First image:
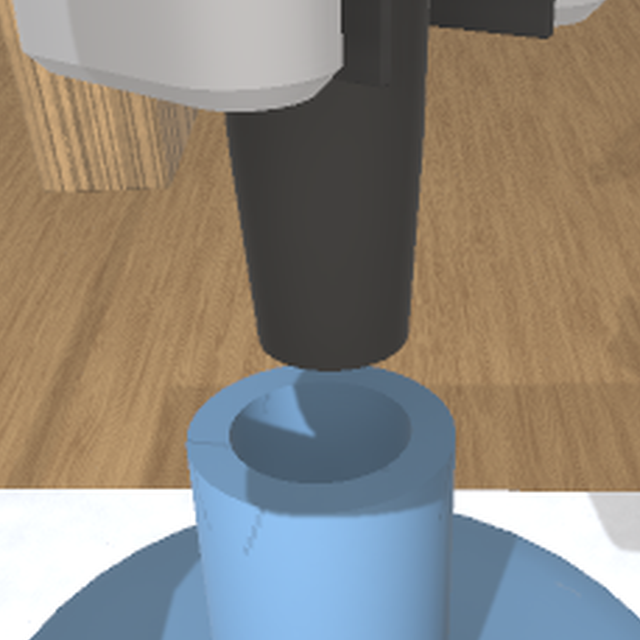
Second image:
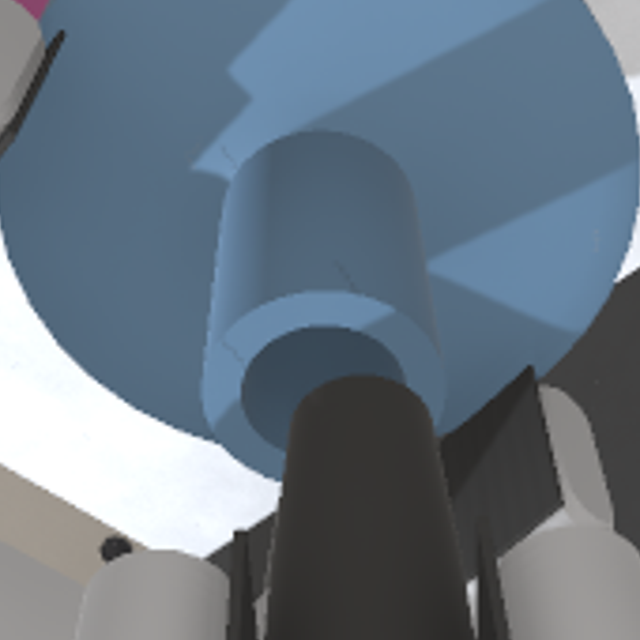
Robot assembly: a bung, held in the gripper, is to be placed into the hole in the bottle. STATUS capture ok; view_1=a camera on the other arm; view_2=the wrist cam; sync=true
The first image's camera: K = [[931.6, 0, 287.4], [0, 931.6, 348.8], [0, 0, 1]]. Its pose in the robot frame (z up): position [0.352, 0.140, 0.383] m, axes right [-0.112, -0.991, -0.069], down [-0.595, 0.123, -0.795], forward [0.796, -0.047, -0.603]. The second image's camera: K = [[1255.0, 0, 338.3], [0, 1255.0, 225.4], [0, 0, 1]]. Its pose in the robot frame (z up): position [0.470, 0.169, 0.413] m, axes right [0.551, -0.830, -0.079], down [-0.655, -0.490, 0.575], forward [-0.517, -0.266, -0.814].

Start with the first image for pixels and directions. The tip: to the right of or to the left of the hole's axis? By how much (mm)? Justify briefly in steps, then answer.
Tip at [333, 332], hole at [319, 428]
Gap along the axis ≈ 6.8 mm
Pushed straight in, it lands at [336, 407]
Its miss has a component of 17.0 px to the right
Scale that way ≈ 12.78 px/mm
Offset = 17.0 / 12.78 = 1.3 mm
Final answer: Right, 1.3 mm
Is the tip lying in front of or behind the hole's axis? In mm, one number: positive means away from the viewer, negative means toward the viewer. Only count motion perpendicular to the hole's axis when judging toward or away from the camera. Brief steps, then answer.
The first image: tip at [333, 332], hole at [319, 428]
The second image: tip at [361, 432], hole at [324, 394]
Let g be the gap along the axis, d the offset away from the first image's camera, and s the offset to the right in the first image
s ≈ 1.3 mm
In the first image it looks 7.3 mm out along the axis: 0.83 g + 0.55 d - 0.01 s = 7.3
In the second image it looks 3.0 mm out along the axis: 0.6 g - 0.6 d + 0.53 s = 3.0
Solving: g = 6.8 mm, d = 3.0 mm
Final answer: 3.0
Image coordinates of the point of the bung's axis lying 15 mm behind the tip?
[325, 139]
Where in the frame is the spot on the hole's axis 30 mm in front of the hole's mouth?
[299, 21]
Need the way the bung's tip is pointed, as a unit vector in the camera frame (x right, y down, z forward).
[0.06, 0.86, 0.50]
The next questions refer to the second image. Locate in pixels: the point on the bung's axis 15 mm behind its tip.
[366, 573]
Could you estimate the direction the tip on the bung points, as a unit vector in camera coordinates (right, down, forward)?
[-0.01, -0.50, 0.86]
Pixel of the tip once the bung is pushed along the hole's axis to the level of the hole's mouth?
[358, 381]
